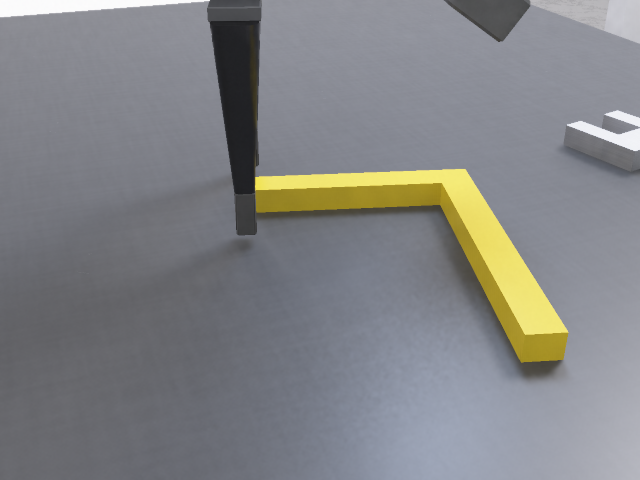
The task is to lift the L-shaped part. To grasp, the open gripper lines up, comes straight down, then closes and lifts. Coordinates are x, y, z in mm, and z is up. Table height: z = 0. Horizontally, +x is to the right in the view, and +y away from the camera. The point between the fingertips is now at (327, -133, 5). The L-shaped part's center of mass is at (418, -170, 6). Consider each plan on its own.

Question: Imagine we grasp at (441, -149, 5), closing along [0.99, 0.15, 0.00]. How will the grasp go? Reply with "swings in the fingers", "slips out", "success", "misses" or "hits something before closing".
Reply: success

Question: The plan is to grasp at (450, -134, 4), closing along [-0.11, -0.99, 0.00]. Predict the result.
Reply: A finger hits the L-shaped part on the way in.

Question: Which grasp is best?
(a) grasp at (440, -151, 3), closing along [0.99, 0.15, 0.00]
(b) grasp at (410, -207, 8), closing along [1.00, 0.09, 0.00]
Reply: (a)
